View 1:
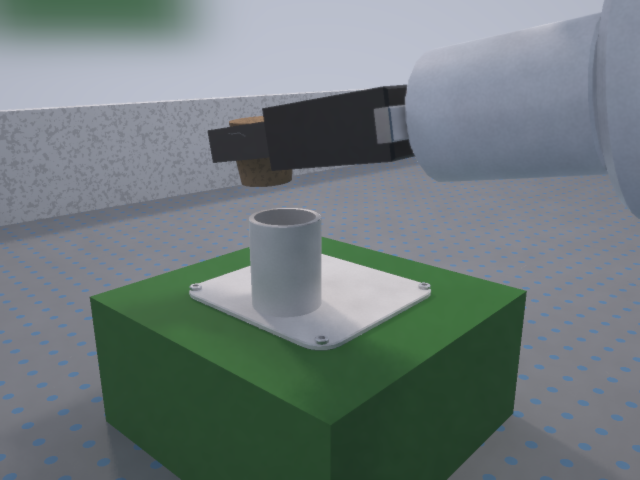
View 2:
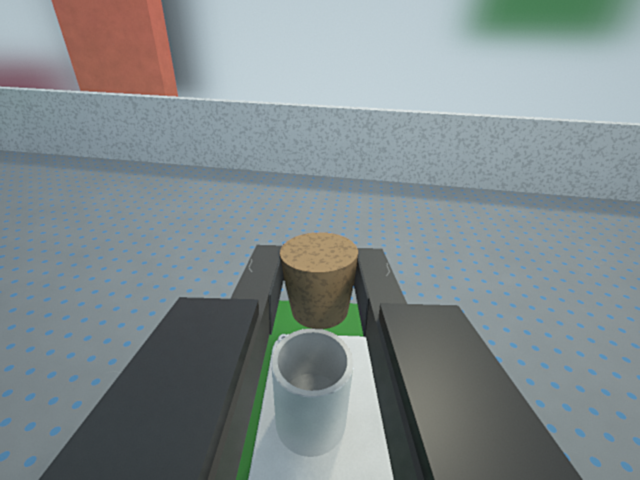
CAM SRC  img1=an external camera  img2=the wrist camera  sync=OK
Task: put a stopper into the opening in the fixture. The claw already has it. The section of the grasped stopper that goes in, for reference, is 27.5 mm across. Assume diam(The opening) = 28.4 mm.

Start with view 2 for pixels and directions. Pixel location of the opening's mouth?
(312, 358)

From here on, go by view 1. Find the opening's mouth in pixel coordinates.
(285, 216)

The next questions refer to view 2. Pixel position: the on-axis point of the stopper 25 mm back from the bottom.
(319, 258)

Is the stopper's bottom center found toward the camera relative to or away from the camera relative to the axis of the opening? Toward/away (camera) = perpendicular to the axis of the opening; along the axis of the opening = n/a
away

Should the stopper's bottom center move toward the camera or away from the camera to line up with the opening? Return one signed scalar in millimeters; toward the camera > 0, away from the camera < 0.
13.8

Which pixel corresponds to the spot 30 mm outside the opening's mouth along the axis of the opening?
(314, 303)

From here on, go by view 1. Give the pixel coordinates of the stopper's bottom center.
(266, 181)

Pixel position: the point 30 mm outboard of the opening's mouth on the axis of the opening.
(283, 151)

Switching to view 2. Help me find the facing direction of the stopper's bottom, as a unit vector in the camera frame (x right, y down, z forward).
[0.01, 0.88, 0.48]

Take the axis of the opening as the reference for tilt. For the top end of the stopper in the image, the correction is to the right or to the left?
right

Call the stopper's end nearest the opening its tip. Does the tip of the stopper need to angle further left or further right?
Further left

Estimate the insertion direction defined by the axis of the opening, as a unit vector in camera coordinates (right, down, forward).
[-0.03, 0.85, 0.52]

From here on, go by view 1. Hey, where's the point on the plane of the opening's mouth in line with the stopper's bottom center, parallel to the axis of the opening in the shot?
(267, 210)

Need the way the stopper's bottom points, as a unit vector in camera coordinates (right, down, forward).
[0.06, 0.95, 0.31]

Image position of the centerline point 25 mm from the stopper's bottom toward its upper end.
(261, 127)

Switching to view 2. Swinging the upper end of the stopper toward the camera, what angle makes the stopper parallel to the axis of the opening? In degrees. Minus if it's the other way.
2

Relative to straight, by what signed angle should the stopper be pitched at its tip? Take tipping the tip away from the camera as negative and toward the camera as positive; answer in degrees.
-2°

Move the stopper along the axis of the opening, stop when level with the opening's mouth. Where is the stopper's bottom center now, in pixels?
(318, 333)

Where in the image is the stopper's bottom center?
(319, 309)

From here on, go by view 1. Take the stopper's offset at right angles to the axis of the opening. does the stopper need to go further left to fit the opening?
no

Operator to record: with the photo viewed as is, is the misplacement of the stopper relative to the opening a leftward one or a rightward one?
Leftward
